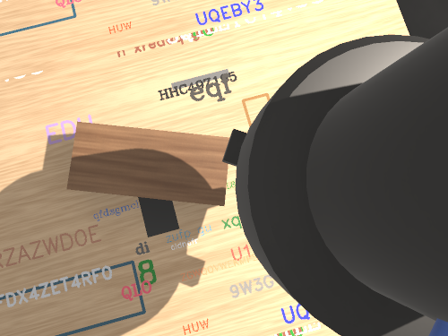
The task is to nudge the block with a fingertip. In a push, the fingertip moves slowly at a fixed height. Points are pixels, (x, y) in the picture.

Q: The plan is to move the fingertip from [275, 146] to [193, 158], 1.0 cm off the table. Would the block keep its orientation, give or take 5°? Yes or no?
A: Yes

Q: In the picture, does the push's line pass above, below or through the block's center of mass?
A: Through it

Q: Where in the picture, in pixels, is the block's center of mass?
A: [152, 165]
